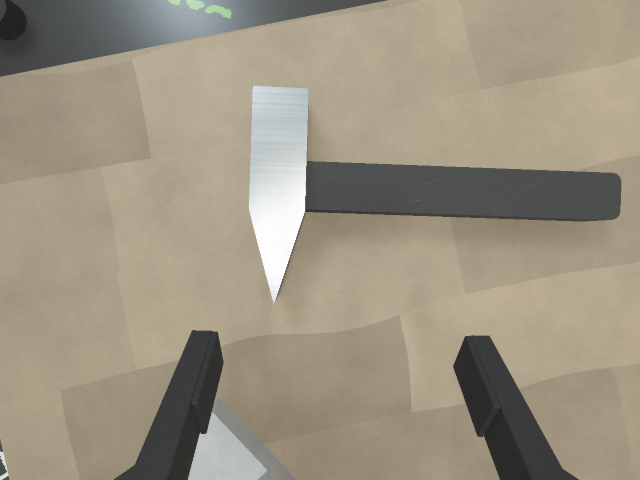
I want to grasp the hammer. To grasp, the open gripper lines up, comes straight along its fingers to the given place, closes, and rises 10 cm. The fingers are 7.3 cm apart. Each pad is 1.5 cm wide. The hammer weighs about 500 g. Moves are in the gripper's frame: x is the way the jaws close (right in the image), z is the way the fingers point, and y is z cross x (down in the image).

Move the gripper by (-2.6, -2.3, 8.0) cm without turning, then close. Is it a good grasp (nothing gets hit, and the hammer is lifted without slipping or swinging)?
No
